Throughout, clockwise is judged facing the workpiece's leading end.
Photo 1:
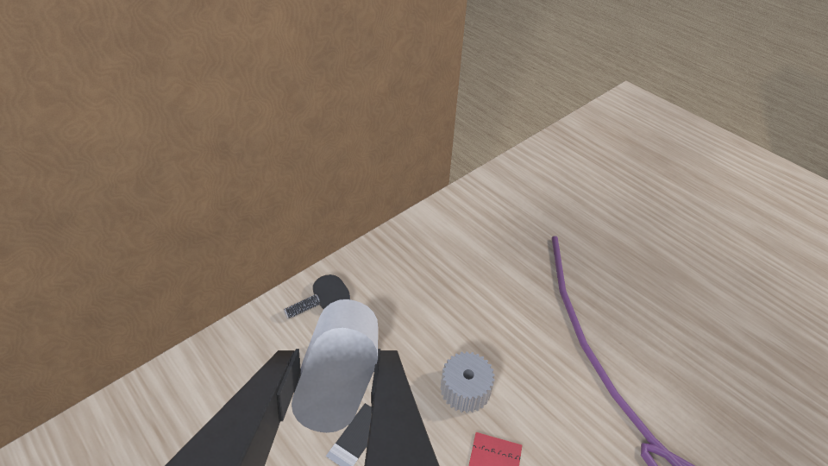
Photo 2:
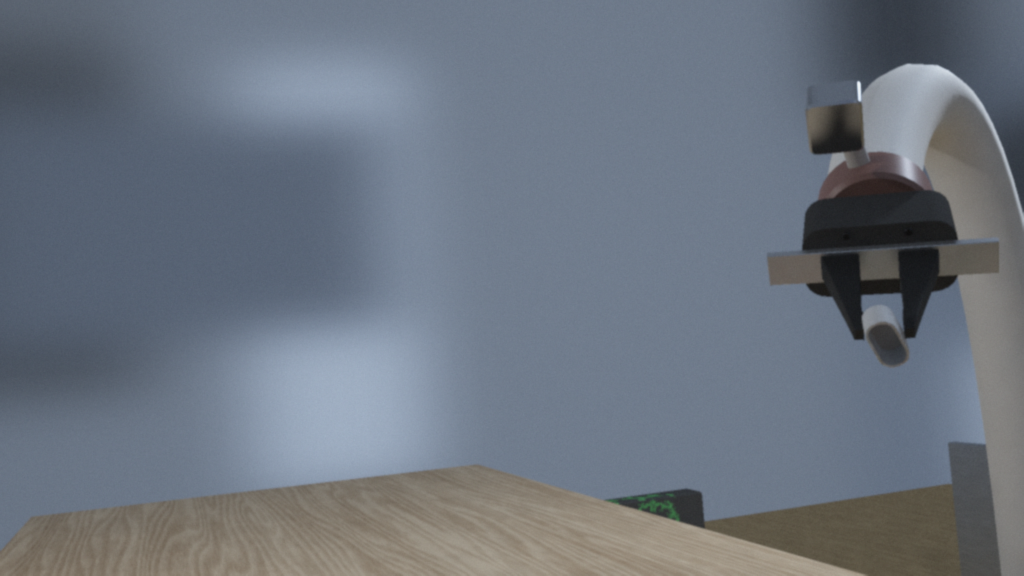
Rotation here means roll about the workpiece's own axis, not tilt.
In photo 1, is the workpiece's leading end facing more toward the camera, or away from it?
away

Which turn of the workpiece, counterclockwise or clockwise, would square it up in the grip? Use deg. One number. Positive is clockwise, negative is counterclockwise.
22
